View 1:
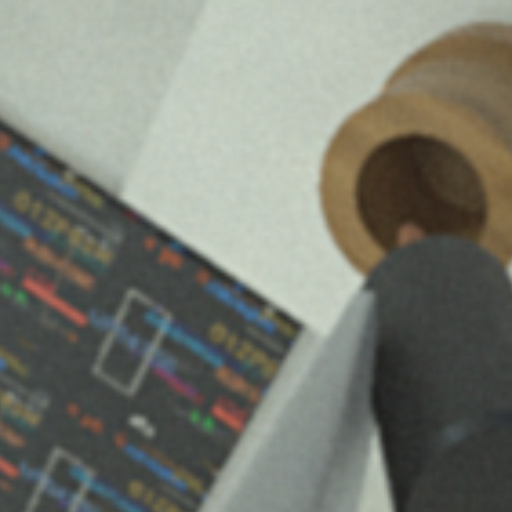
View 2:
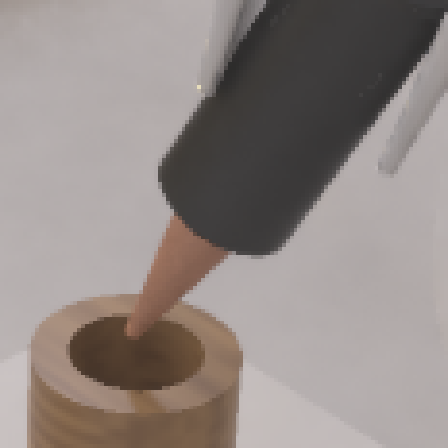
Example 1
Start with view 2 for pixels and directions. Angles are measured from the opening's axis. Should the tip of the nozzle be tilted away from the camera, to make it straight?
No
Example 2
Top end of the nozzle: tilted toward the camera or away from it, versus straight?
Toward
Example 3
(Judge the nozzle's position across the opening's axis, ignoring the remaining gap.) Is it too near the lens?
Yes
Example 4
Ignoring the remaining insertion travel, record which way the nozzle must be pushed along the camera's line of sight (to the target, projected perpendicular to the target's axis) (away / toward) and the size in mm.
Away, 2.3 mm
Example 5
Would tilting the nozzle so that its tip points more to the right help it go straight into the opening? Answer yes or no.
yes
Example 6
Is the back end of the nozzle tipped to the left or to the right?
right
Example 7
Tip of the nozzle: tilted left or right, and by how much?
Left by 25°
